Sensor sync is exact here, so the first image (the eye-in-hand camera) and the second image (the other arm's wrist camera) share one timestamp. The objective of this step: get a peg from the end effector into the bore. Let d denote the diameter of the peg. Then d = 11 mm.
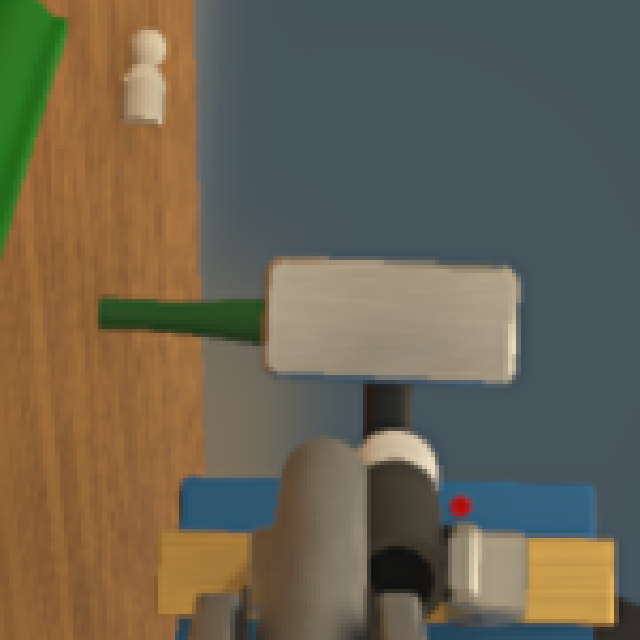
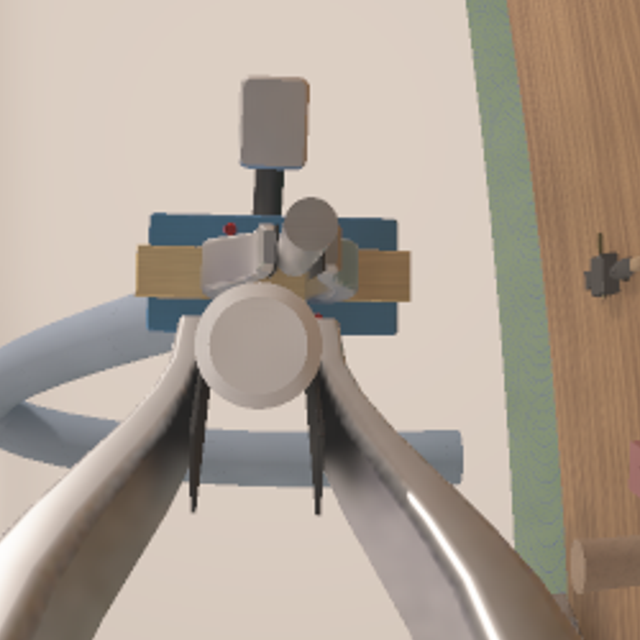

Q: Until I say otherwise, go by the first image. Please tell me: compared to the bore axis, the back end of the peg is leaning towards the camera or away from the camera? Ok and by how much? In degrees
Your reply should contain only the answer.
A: Towards, 1°
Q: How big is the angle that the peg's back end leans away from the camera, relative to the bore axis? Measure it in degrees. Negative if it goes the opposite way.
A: -1
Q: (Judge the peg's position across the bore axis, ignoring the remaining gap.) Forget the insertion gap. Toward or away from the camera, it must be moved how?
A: Away from the camera
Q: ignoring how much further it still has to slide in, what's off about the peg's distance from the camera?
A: it's too close
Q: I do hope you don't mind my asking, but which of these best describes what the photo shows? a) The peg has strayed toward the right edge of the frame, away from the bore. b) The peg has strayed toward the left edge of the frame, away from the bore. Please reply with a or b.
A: b
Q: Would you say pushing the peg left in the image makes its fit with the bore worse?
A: Yes
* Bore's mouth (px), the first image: (396, 581)
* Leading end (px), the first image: (324, 478)
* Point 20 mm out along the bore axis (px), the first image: (398, 638)
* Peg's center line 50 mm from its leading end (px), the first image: (311, 638)
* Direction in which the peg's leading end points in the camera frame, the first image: [0.00, -0.22, 0.97]
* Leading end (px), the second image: (311, 224)
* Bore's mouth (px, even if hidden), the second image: (258, 350)
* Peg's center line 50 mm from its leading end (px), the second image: (299, 247)
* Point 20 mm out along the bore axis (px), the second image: (258, 351)
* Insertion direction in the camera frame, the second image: [0.02, -0.23, -0.97]
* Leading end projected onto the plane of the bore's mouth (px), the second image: (319, 202)
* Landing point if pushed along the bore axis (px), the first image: (330, 415)
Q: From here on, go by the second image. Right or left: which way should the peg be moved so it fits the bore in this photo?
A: left
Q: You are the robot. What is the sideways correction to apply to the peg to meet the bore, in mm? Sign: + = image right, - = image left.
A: -10.7 mm
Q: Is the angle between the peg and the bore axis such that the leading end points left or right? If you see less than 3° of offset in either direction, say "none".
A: none
